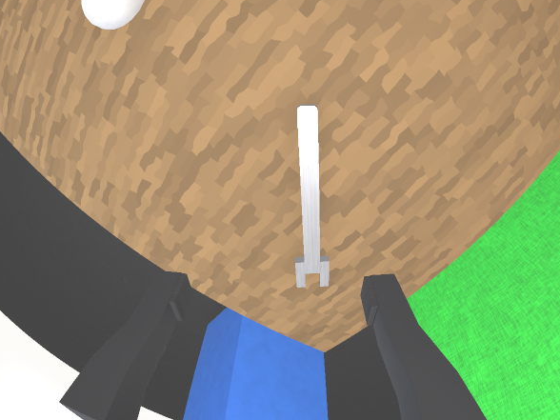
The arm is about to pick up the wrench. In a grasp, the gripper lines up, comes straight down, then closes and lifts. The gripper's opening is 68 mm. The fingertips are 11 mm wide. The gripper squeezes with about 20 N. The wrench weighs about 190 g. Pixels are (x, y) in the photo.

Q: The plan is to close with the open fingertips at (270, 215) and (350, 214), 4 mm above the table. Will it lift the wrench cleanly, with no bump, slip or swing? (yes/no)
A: yes
